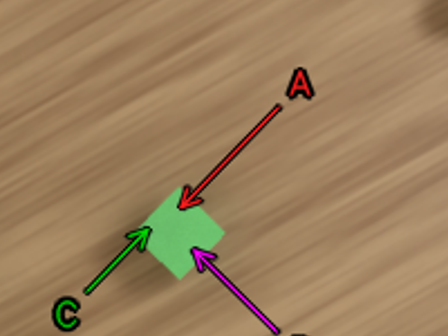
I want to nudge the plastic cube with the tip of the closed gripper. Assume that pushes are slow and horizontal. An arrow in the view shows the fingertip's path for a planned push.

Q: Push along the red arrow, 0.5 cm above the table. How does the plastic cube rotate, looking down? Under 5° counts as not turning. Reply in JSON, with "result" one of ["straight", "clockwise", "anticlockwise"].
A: {"result": "anticlockwise"}
